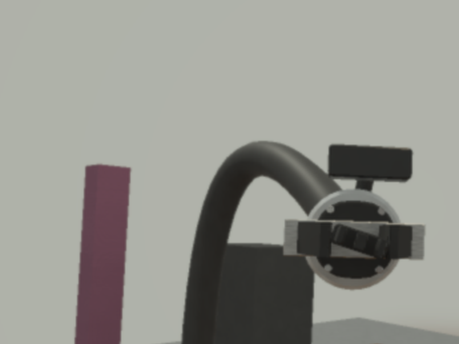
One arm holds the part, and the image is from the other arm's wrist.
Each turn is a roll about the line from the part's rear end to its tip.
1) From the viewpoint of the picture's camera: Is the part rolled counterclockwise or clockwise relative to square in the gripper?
clockwise
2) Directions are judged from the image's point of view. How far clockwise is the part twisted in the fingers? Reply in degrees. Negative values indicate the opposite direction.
16
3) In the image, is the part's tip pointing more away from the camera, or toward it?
toward
